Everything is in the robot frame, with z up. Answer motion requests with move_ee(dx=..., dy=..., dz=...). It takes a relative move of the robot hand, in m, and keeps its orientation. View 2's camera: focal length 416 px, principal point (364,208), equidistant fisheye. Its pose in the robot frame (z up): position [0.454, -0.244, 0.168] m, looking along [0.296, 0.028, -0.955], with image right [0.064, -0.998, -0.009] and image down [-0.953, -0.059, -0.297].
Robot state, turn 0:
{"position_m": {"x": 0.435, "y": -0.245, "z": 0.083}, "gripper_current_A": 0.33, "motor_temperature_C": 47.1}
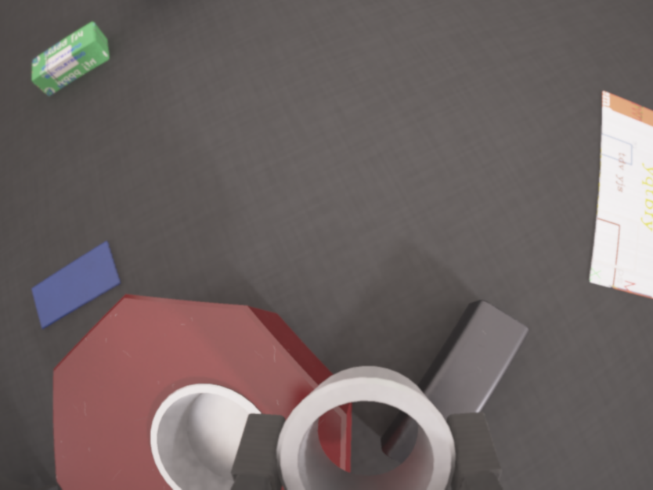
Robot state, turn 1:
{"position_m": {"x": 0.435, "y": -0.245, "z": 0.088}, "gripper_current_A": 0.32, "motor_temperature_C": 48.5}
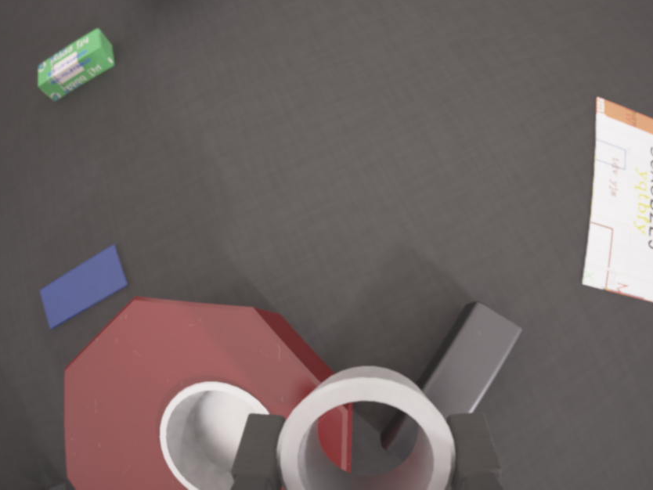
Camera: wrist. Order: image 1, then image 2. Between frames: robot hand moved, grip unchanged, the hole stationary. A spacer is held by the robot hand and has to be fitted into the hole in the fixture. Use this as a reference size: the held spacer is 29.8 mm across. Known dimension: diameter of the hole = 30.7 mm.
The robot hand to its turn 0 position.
move_ee(dx=0.000, dy=0.000, dz=-0.005)
